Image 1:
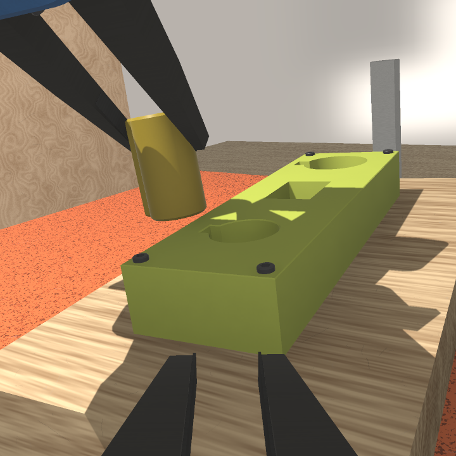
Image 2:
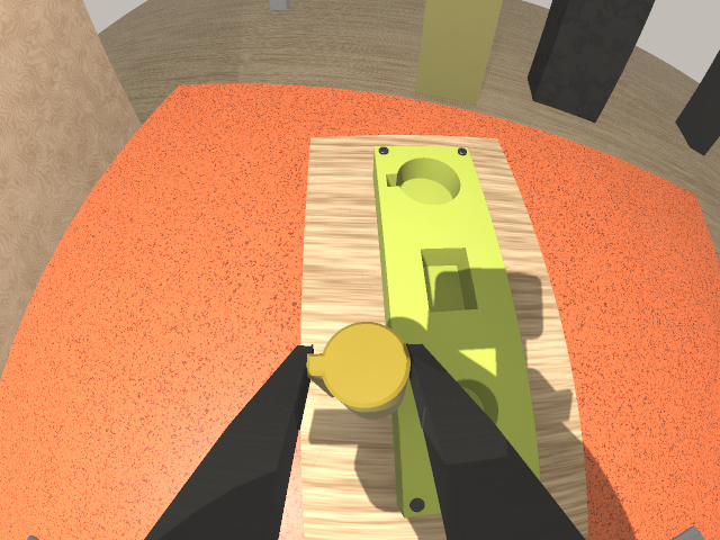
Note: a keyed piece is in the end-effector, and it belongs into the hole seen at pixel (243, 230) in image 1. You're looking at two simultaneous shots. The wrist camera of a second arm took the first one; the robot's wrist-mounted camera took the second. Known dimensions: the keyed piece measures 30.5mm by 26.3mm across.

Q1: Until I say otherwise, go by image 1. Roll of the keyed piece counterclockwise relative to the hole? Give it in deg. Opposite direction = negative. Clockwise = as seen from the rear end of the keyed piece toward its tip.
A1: -1.7

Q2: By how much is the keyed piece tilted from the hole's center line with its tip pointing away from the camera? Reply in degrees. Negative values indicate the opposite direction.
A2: -4.3

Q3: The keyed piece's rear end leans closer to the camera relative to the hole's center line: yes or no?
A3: No

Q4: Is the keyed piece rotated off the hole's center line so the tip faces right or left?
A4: Right

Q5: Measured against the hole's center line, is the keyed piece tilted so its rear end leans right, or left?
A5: Left

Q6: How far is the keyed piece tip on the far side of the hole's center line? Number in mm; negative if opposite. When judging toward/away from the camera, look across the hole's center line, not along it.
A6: +32.1
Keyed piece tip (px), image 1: [179, 214]
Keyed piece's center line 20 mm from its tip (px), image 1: [170, 171]
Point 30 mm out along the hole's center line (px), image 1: [235, 157]
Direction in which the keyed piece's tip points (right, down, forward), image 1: [0.18, 0.95, 0.24]
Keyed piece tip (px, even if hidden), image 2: [373, 389]
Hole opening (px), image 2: [467, 411]
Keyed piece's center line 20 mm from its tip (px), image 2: [370, 379]
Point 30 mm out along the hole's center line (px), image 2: [492, 404]
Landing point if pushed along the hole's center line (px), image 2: [373, 389]
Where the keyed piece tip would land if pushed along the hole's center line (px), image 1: [179, 217]

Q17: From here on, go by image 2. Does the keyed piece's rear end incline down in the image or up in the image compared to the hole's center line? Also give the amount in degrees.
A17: 1.9° up

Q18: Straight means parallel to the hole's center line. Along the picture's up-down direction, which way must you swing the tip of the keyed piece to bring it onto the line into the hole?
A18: Upward
